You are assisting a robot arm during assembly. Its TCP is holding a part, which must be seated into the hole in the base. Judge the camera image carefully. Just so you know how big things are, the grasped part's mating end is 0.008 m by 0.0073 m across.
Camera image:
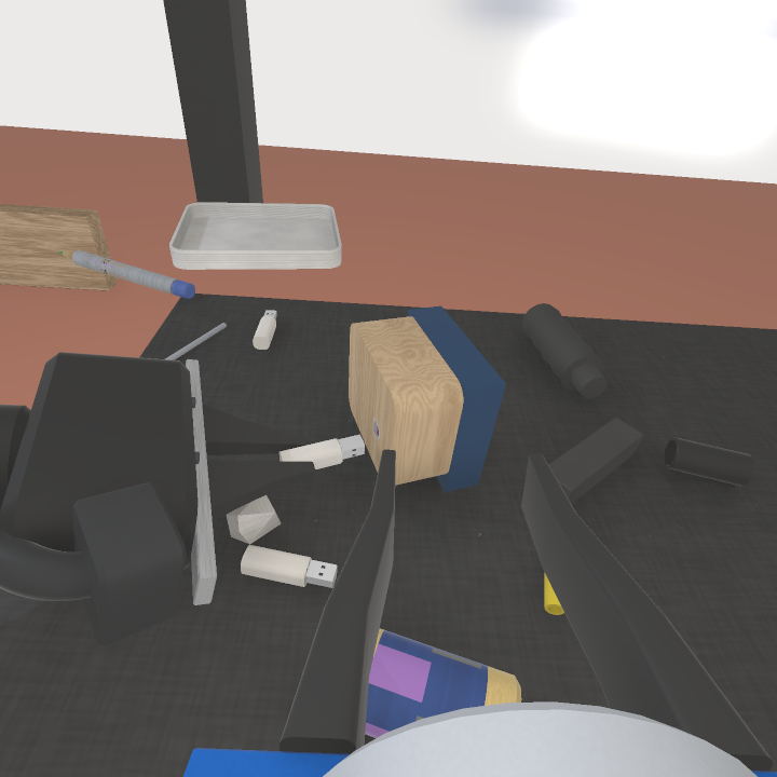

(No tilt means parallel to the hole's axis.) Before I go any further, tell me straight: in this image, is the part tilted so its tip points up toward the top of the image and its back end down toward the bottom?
Yes
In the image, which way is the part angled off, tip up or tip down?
Tip up
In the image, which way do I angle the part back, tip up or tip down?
Tip down
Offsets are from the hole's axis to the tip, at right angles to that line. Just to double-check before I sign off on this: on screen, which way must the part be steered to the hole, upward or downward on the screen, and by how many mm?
Upward, 6 mm
